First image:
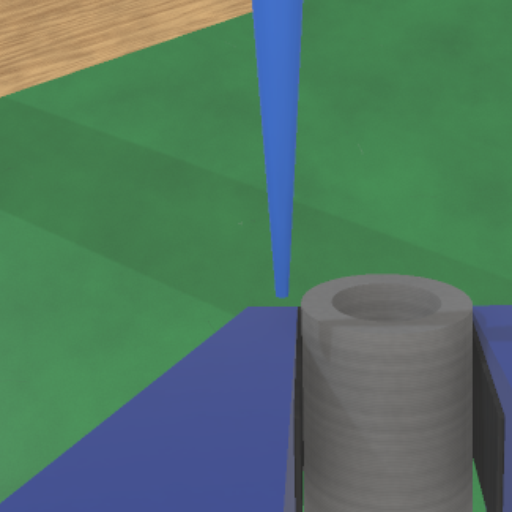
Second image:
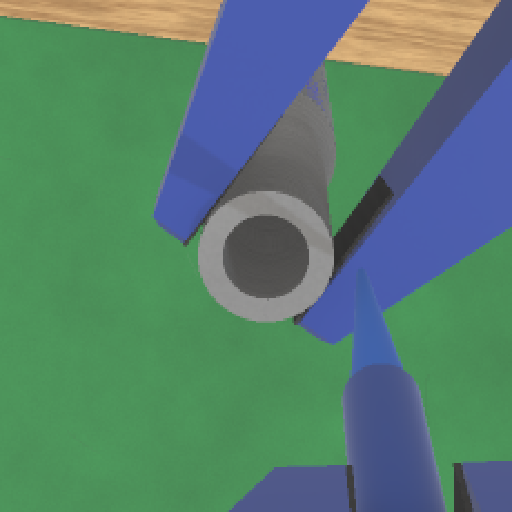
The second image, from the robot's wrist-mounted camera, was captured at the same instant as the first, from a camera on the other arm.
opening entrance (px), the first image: x=386, y=301
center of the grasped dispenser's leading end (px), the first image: x=282, y=295
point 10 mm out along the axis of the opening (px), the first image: x=385, y=214
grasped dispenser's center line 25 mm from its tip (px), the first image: x=278, y=61
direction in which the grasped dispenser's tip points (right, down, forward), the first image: [0.02, 1.00, 0.09]
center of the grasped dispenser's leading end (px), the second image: x=361, y=273
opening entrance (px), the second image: x=265, y=257
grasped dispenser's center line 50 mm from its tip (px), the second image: x=384, y=423
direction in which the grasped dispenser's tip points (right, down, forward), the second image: [0.03, -0.19, 0.98]
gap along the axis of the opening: 3.2 mm
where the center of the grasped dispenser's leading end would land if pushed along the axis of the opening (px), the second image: x=360, y=266
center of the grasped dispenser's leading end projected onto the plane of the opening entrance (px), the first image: x=282, y=324
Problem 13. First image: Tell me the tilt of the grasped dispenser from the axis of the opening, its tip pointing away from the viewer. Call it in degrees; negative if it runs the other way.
0.0
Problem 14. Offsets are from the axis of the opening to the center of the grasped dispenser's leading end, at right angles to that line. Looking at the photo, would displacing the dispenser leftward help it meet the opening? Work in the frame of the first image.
No
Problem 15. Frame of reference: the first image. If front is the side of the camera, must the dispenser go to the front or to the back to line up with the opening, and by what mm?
To the back, 7.1 mm.
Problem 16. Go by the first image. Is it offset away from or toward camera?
Toward
